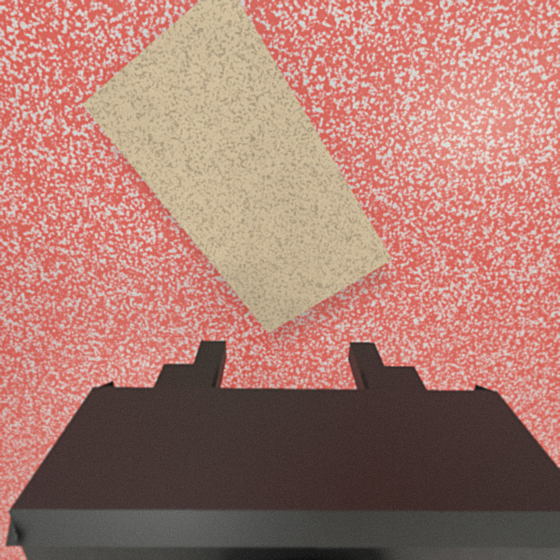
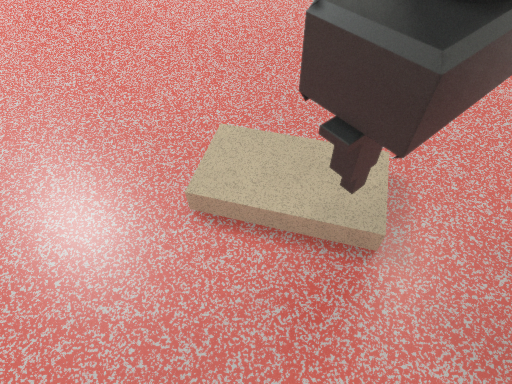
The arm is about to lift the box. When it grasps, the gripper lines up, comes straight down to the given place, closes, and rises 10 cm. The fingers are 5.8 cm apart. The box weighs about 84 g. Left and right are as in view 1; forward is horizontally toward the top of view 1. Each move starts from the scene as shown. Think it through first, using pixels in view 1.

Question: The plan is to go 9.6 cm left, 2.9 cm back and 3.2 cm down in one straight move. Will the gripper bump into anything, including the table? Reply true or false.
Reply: Path of the gripper's tip: [287, 348] to [122, 359]
Height above the table: 7.7 cm to 4.4 cm
Nothing is in the way.
Answer: false

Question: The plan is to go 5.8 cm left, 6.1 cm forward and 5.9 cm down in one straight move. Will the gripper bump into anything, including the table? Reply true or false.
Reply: Path of the gripper's tip: [287, 348] to [180, 194]
Height above the table: 7.7 cm to 1.8 cm
After 9.3 cm, a finger hits the box at [261, 203].
Answer: true

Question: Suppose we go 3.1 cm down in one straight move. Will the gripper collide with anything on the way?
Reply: Path of the gripper's tip: [287, 348] to [286, 315]
Height above the table: 7.7 cm to 4.5 cm
Nothing is in the way.
Answer: No
